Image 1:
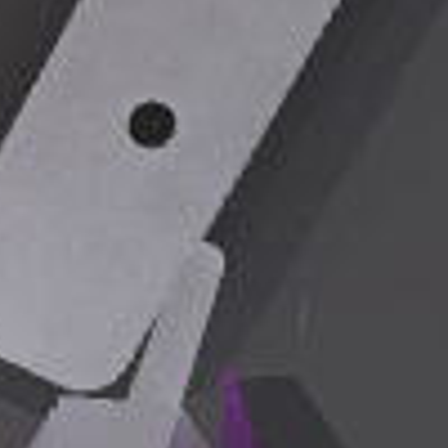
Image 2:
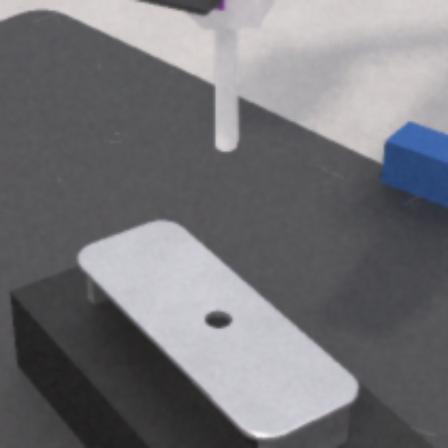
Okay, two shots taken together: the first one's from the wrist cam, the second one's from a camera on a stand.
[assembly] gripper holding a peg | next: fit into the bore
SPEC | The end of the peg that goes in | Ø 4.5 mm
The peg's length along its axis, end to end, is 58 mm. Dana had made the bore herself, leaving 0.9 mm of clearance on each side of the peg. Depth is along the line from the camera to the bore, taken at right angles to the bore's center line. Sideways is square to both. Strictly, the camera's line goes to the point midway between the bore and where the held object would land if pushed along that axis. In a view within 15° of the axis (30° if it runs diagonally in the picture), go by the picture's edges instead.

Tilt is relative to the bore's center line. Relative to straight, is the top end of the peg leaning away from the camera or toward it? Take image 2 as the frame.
It leans 18 degrees toward the camera.
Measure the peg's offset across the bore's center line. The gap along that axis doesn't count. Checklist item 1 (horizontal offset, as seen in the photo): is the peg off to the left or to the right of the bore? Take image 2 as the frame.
Right
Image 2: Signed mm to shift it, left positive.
0.8 mm
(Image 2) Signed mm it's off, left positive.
-0.8 mm
